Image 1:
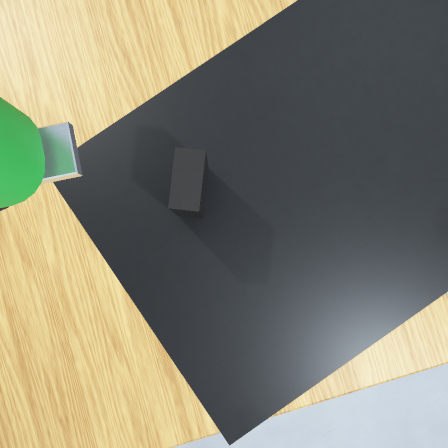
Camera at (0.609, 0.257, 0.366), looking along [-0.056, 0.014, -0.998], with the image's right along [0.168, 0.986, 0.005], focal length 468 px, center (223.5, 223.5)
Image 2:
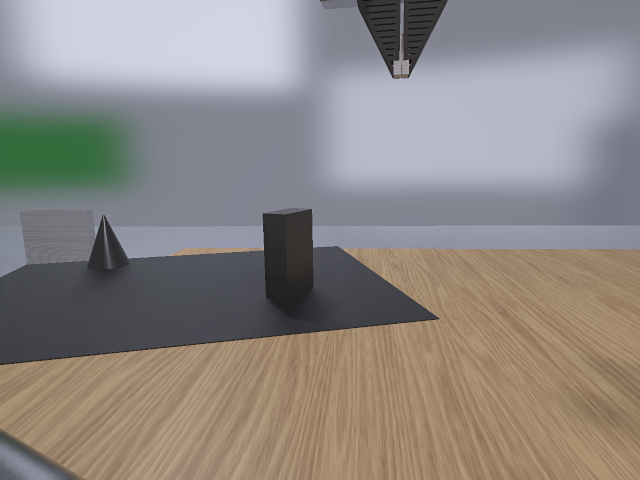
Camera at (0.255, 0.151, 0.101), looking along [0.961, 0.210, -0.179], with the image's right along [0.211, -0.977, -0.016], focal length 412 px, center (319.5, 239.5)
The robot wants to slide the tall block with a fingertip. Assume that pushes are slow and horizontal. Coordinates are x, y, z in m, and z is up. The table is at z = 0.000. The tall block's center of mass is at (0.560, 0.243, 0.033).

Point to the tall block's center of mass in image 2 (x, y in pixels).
(289, 252)

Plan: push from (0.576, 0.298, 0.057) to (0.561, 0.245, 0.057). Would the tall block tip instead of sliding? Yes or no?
Yes
